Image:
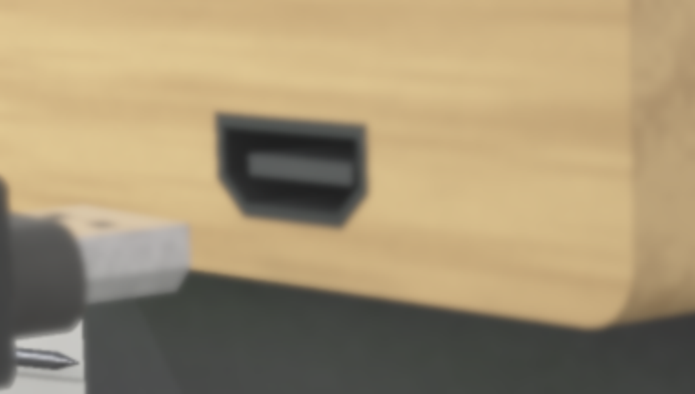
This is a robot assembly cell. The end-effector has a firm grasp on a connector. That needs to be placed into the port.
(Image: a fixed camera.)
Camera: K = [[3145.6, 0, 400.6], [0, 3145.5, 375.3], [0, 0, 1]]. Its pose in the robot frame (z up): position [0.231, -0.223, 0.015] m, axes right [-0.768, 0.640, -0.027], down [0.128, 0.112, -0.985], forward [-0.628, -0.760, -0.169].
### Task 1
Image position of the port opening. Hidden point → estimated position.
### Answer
[290, 170]
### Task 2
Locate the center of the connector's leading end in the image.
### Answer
[139, 248]
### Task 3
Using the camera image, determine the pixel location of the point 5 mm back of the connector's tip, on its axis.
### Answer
[71, 256]
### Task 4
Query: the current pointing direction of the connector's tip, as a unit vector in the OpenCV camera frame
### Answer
[0.83, -0.13, 0.54]
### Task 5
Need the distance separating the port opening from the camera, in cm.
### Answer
21.2 cm
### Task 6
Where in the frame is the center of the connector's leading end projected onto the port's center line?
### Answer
[137, 187]
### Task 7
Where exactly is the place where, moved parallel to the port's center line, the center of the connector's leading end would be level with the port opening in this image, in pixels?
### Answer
[292, 228]
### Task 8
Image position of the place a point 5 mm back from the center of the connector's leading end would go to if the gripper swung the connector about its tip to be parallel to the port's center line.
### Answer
[75, 256]
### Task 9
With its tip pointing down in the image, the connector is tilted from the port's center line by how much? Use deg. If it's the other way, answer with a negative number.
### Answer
0
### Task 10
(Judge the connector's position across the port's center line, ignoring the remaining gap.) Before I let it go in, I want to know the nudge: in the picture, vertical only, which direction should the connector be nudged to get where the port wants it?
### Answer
Up
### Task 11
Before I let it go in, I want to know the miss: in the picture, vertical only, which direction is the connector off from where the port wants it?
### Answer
Down
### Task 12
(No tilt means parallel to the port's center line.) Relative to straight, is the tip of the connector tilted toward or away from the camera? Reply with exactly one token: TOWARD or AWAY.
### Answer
TOWARD
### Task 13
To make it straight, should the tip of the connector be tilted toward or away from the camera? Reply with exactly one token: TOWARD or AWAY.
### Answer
AWAY
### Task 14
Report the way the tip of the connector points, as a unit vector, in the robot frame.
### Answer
[-0.99, 0.11, 0.02]
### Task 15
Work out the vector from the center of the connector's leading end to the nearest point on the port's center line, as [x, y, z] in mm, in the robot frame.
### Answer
[0.0, 0.0, 3.9]
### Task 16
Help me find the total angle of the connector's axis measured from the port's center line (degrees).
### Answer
6°
